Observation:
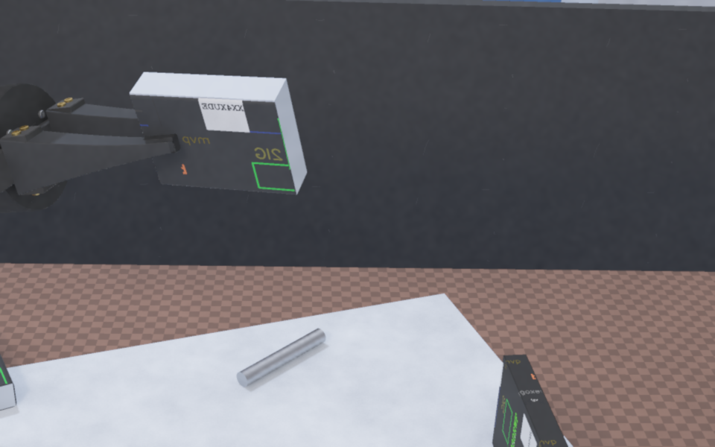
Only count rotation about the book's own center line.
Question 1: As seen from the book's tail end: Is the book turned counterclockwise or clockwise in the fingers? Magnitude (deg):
Clockwise, 17°
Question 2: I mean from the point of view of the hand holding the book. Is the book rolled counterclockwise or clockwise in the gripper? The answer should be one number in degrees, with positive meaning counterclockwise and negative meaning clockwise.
-17
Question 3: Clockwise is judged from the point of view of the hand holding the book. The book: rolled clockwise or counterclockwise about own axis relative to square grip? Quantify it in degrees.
Clockwise, 17°
